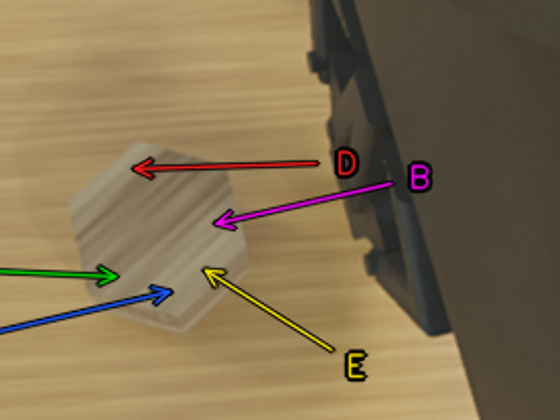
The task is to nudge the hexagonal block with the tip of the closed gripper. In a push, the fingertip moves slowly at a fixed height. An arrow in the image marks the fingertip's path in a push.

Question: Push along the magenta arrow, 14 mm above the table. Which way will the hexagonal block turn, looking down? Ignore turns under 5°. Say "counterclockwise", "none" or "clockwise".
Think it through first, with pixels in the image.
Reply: The push goes from [391, 183] to [216, 223].
In the image, it goes mostly left.
The center of mass is at [161, 241]. Projected to the push's height, it's at [160, 237].
The push's line passes through the center of mass.
Pushing left, through the center of mass, slides it with almost no turn.
Answer: none
